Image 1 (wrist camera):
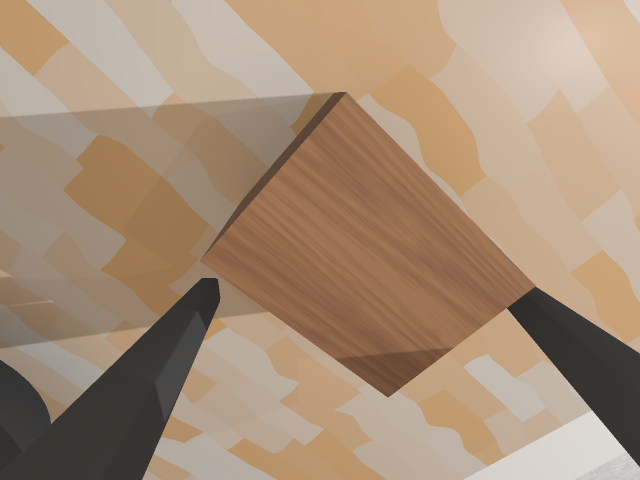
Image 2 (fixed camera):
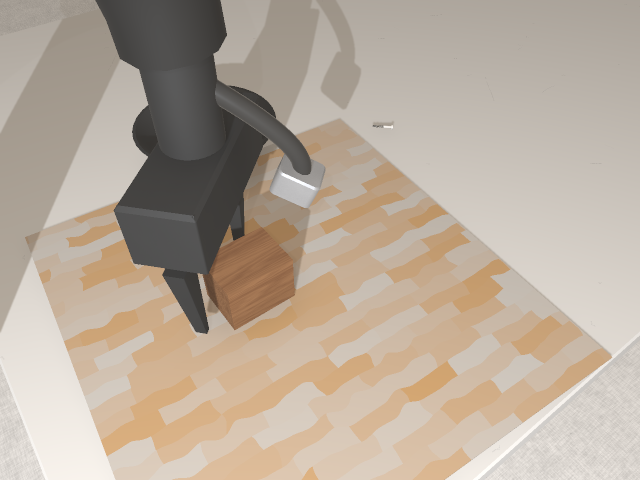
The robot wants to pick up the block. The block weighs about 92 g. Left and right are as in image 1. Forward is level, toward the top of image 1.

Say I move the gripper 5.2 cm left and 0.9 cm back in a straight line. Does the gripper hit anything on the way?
Yes
